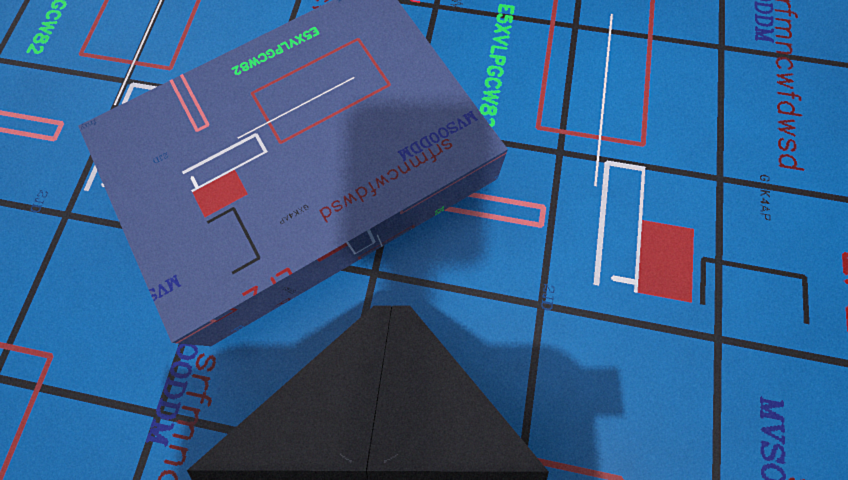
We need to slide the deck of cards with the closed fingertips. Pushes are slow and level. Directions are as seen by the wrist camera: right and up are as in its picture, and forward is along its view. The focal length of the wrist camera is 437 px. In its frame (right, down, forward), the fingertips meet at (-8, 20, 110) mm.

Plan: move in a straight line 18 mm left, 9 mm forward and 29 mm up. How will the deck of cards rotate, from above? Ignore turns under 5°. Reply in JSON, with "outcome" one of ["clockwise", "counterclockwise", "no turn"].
{"outcome": "no turn"}

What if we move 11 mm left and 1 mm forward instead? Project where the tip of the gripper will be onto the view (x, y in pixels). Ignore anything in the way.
(348, 318)
